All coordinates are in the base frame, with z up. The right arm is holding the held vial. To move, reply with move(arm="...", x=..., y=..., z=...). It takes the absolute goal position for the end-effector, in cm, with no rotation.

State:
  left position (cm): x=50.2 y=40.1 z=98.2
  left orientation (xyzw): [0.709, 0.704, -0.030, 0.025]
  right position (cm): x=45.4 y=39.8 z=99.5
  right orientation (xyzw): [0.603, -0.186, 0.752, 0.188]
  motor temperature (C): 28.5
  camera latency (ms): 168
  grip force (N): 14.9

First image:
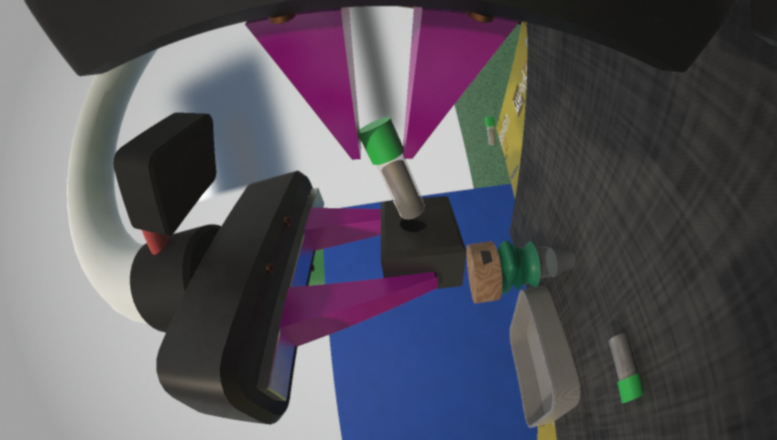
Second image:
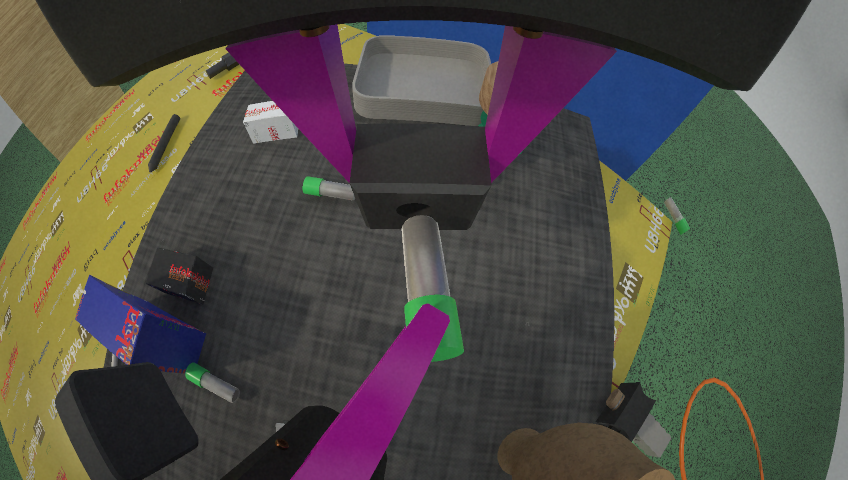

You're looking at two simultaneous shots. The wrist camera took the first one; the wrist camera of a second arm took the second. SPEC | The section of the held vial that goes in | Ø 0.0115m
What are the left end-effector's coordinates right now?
x=50.2 y=40.1 z=98.2

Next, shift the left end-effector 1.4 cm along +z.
move(arm="left", x=50.2, y=40.1, z=99.6)
